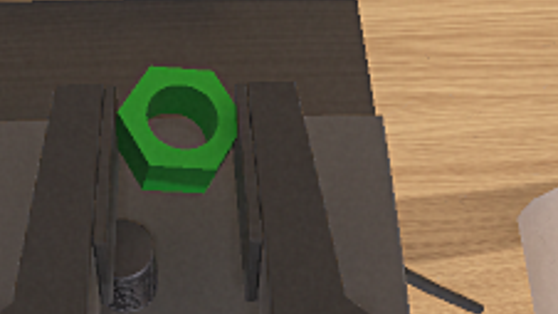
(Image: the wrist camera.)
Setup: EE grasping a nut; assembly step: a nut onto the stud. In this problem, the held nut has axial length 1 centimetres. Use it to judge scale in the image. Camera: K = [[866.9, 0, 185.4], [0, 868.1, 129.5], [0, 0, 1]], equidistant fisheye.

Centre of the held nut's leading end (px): [172, 143]
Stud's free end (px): [121, 248]
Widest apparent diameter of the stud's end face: 66 px
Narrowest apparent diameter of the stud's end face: 61 px
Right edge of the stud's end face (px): [154, 245]
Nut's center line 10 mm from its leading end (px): [182, 117]
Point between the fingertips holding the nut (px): [175, 115]
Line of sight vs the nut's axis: 29°
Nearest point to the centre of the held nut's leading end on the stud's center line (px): [120, 243]
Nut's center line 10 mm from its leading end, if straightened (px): [171, 114]
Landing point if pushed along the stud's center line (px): [172, 149]

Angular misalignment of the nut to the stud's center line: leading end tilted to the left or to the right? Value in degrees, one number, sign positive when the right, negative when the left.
-10

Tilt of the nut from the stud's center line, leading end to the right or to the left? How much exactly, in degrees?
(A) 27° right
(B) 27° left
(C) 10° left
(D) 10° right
C

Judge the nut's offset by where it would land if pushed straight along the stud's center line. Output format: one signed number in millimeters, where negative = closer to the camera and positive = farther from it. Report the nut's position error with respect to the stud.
18.6

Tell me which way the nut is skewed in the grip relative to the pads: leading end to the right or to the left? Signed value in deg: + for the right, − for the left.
-10

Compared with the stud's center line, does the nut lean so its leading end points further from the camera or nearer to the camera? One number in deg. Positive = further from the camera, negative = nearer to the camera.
3

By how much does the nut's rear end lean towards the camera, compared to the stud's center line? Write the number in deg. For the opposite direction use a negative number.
3
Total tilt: 10°
